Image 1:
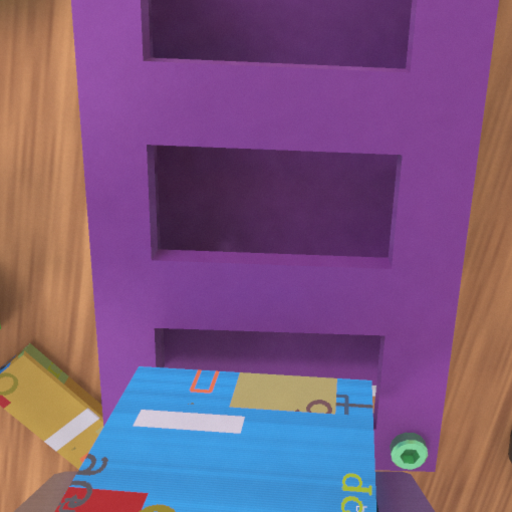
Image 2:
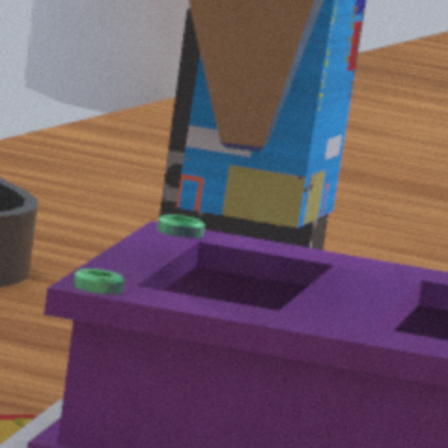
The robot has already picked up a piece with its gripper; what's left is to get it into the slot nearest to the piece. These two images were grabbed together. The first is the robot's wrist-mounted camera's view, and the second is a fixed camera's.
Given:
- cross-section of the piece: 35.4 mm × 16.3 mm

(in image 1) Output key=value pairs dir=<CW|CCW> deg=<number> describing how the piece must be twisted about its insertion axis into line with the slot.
dir=CW deg=2.6
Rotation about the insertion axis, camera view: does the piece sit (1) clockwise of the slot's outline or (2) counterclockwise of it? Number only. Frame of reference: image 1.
2
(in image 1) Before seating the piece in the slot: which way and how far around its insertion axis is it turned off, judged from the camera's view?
counterclockwise 2.6°
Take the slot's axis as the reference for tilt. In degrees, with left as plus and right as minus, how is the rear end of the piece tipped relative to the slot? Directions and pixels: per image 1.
+5.2°
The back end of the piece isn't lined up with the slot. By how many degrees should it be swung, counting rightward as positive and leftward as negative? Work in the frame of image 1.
+5.2°
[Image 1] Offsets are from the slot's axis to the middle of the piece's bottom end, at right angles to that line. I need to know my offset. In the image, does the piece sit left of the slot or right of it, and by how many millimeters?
Left of it, 1.6 mm
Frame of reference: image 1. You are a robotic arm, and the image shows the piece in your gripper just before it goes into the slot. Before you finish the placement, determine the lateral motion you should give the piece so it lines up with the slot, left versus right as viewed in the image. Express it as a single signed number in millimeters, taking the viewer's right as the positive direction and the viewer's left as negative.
+1.6 mm
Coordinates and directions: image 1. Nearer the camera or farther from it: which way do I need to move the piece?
Farther from it.
